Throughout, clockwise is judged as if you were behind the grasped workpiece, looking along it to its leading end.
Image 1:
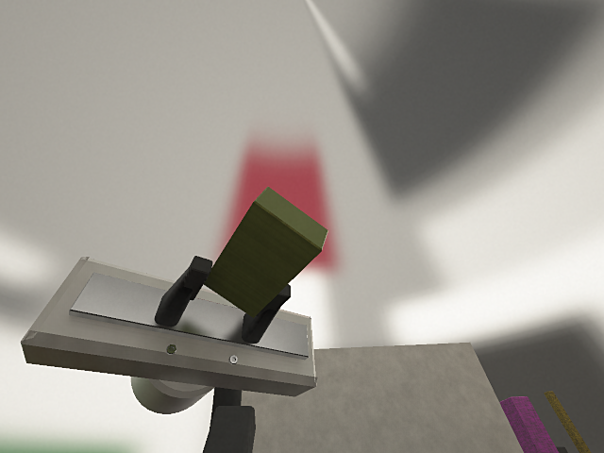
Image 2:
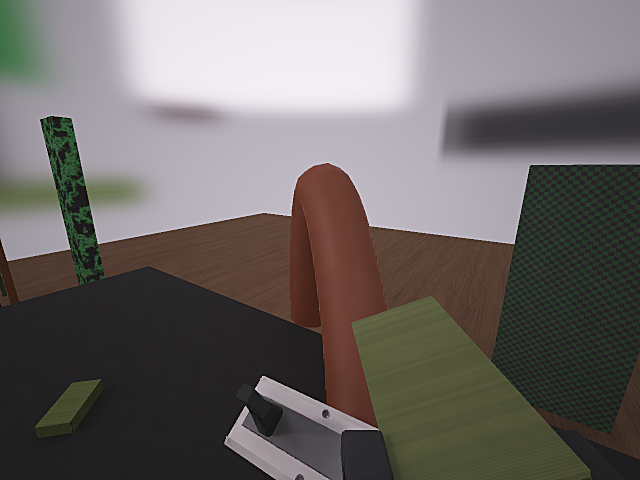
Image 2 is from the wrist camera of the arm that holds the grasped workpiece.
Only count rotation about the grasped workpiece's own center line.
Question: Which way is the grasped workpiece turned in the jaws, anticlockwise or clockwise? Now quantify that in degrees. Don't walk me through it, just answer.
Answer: 21° anticlockwise
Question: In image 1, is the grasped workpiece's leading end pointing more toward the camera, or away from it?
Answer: Toward
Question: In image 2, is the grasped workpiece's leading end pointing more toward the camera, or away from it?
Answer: Away
